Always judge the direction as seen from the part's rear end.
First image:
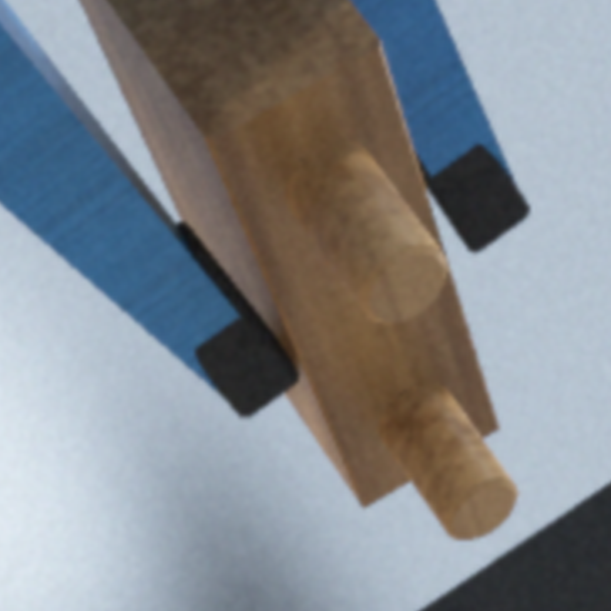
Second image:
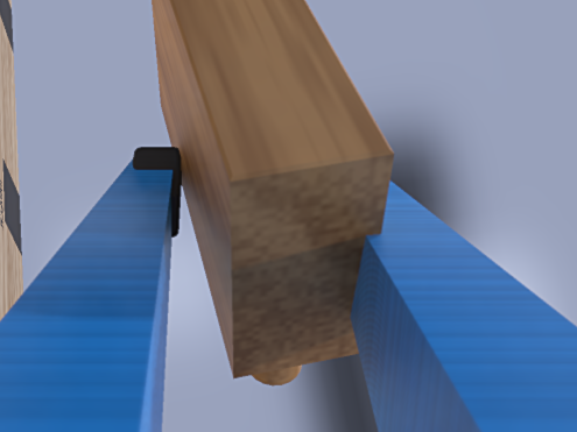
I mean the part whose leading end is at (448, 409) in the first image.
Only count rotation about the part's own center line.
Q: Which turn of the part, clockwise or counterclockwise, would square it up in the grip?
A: clockwise

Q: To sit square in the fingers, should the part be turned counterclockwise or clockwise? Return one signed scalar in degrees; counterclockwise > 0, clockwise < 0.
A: -11
